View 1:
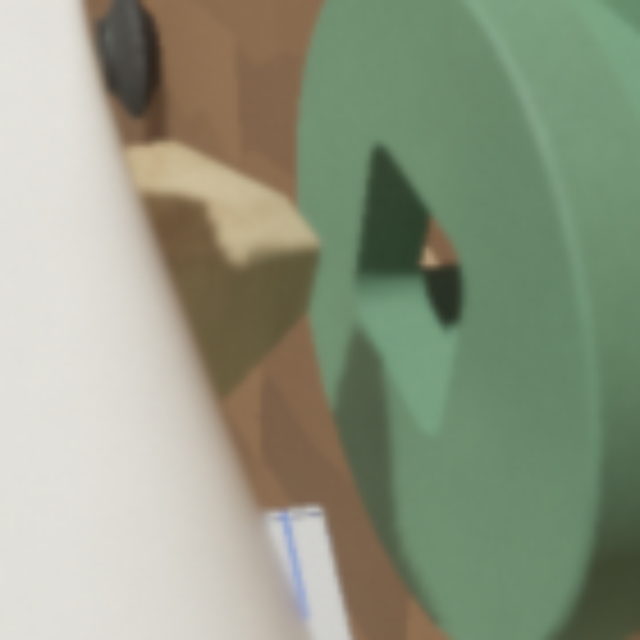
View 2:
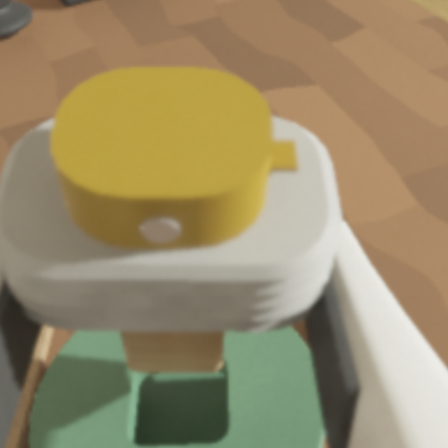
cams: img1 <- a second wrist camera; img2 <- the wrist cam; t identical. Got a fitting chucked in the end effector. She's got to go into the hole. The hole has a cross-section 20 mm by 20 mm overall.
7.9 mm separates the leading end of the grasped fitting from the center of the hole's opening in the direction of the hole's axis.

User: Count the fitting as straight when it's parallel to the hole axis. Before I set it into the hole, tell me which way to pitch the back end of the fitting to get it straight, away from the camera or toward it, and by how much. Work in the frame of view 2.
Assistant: Away from the camera by 10°

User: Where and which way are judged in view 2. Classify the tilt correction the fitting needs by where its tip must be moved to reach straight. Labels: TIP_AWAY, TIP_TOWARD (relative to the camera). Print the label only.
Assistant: TIP_TOWARD

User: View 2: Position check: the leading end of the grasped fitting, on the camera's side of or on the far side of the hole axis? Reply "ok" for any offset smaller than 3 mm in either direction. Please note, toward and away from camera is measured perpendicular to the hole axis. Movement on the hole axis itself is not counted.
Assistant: Far side

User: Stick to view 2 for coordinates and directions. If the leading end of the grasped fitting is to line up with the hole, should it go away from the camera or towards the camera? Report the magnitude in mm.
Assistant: 5.4 mm towards

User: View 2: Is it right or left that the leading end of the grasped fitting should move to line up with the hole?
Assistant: Left

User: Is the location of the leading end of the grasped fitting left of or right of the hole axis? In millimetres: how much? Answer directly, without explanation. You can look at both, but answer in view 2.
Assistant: 1.4 mm right

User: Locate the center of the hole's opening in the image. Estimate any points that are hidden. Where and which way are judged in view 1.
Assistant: (402, 286)

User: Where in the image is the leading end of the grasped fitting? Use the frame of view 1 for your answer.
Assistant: (293, 254)

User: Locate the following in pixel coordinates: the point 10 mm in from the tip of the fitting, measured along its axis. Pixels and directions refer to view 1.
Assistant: (189, 271)

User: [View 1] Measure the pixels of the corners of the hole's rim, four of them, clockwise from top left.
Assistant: (373, 126), (470, 270), (434, 455), (351, 299)

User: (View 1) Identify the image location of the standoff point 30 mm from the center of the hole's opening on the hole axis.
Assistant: (57, 329)

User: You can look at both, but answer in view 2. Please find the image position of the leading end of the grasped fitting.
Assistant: (177, 350)

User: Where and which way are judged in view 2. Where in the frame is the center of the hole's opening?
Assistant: (179, 397)

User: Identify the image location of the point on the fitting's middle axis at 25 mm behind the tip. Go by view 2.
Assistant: (173, 284)

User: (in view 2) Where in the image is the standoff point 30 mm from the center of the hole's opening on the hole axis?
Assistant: (160, 302)

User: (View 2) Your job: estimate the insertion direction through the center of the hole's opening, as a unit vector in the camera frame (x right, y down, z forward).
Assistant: [0.07, 0.76, 0.64]

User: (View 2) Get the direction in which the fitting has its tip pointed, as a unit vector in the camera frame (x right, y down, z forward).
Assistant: [-0.01, 0.66, 0.75]

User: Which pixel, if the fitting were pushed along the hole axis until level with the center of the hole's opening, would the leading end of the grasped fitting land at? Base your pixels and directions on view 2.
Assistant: (181, 372)

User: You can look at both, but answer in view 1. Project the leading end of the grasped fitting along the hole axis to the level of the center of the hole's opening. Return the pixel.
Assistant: (379, 244)
